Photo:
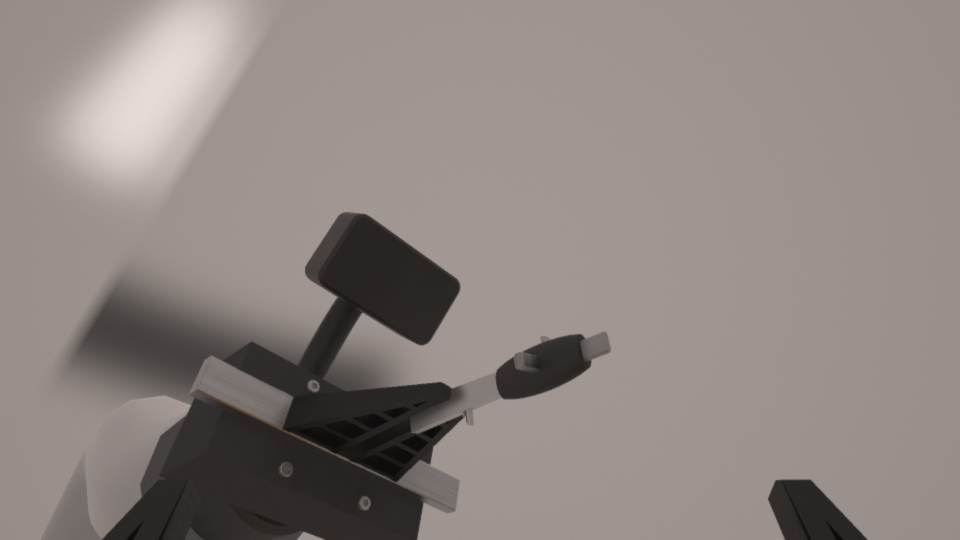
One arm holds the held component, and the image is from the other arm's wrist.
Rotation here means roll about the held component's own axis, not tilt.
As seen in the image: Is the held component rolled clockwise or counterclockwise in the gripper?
counterclockwise
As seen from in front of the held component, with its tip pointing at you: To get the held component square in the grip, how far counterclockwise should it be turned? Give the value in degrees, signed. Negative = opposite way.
-18
